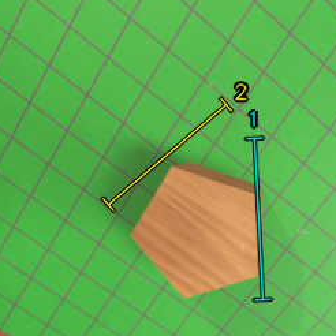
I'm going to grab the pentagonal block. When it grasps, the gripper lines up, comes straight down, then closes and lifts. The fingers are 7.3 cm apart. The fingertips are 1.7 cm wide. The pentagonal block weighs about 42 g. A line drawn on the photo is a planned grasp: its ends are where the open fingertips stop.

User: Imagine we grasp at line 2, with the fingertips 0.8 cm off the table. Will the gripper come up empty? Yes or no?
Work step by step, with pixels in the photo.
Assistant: Open fingertips: (108, 204) and (226, 104)
Way in: clear.
The fingers overlap it by 2.4 cm from their tips.
They only catch its edge, so the first finger pushes it aside.
Answer: Yes
